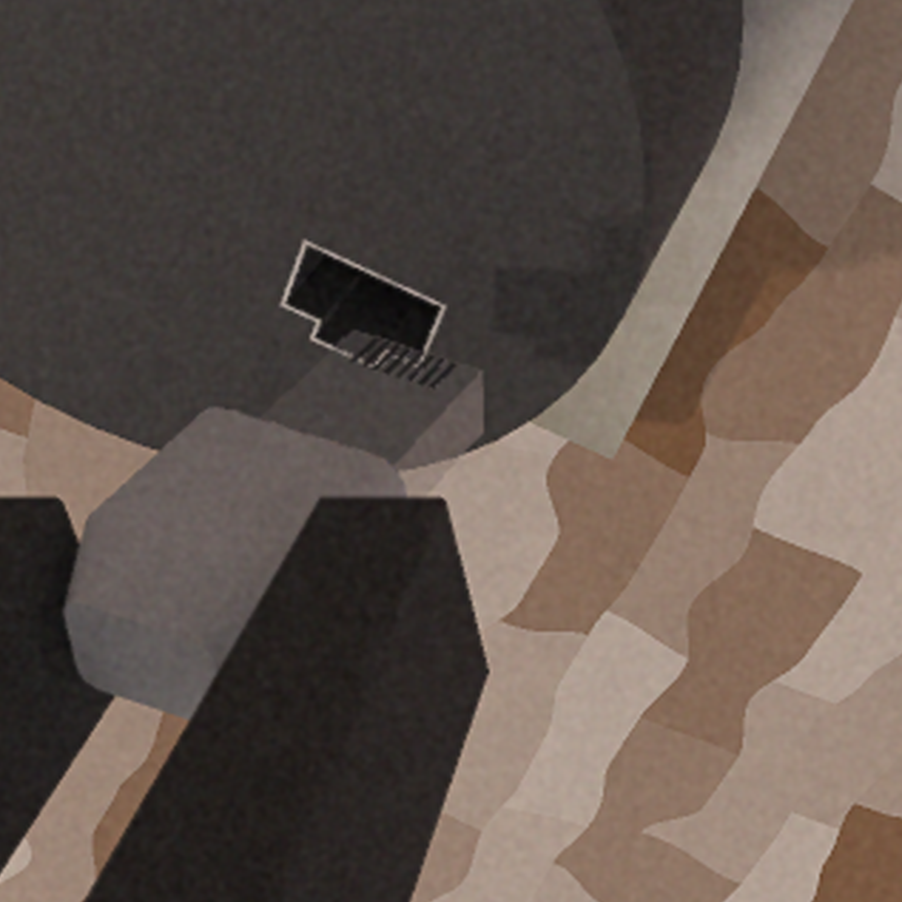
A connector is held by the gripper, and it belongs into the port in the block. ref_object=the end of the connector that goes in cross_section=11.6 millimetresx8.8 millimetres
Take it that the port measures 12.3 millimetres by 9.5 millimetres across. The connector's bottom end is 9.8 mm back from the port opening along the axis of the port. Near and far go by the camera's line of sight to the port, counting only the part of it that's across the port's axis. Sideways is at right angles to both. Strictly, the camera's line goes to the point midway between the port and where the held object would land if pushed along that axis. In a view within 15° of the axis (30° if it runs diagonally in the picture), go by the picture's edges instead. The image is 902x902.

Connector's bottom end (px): x=420, y=378
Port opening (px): x=363, y=305
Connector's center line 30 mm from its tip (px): x=180, y=628
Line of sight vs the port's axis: 42 degrees
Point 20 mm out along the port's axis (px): x=256, y=445
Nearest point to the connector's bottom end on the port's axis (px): x=313, y=370
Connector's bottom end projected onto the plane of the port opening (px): x=464, y=312
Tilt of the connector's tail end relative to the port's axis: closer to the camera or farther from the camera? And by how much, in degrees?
Farther, 7 degrees
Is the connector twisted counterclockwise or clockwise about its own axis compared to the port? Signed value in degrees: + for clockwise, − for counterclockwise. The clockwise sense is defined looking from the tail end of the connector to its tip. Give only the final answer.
-19
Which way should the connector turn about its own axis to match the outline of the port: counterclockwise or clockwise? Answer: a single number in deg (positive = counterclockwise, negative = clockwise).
-19
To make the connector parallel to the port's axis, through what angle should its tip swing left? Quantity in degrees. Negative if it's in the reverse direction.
7
